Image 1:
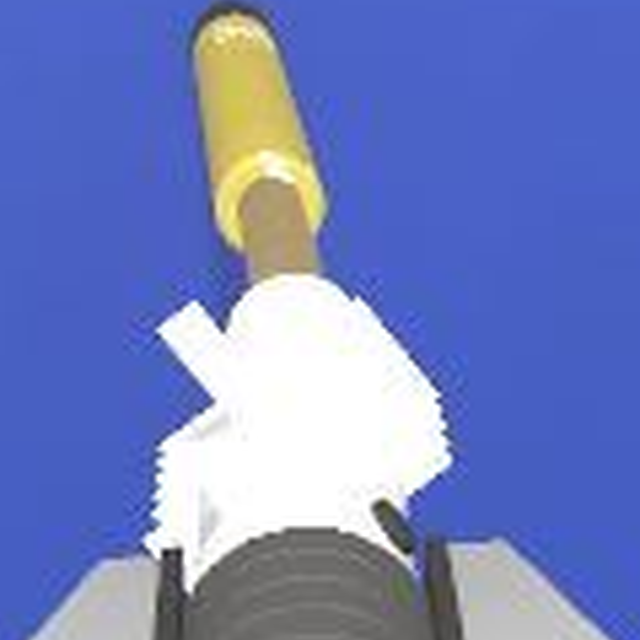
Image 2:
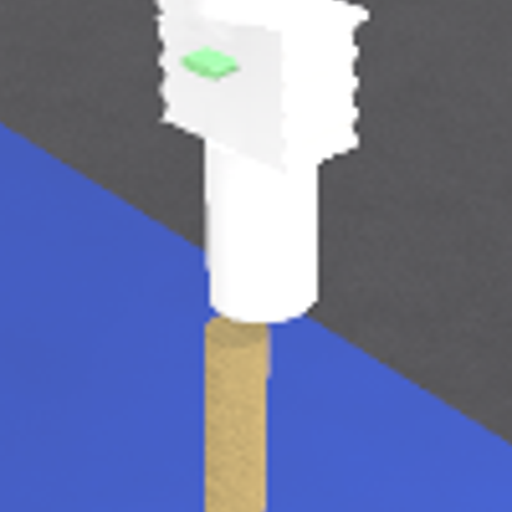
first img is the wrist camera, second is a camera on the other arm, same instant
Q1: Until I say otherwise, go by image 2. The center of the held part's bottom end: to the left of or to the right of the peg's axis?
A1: Right

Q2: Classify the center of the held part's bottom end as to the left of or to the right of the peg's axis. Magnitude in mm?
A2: Right, 2.6 mm

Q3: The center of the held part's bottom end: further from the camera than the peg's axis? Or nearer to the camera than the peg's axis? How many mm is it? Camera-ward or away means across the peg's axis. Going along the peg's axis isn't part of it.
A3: Further, 1.2 mm

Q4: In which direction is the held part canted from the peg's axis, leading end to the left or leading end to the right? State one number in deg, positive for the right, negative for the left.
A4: +2

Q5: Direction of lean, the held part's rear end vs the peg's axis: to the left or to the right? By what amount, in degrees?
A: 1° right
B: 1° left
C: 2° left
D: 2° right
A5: C

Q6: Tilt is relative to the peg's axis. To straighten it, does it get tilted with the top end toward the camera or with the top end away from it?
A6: Top toward

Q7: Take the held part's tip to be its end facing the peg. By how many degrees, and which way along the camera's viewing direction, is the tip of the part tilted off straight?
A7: 3° toward the camera
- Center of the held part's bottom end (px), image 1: (294, 339)
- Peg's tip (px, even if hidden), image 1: (305, 361)
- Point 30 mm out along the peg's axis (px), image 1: (335, 494)
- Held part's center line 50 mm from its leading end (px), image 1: (306, 615)
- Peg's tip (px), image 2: (236, 329)
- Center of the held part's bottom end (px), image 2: (262, 298)
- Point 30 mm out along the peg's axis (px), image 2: (238, 53)
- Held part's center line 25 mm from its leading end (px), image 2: (256, 63)
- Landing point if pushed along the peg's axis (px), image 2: (262, 323)
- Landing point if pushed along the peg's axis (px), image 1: (292, 328)
